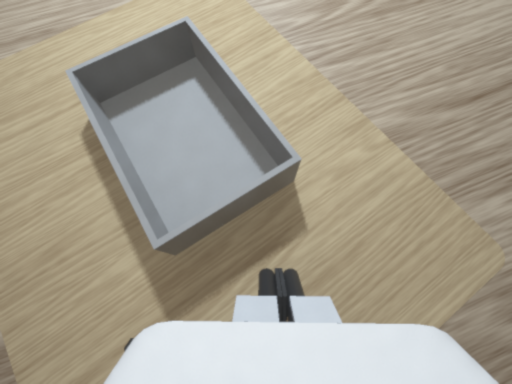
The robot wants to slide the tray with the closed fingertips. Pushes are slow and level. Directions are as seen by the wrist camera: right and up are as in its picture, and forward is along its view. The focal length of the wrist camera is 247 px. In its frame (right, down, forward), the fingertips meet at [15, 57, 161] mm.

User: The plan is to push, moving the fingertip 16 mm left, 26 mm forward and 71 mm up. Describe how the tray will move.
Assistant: It slides, and turns counterclockwise by about 10° (seen from above).

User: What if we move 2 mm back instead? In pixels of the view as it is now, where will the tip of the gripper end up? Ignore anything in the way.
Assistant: [278, 280]

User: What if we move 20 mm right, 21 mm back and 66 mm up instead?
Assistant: [317, 176]
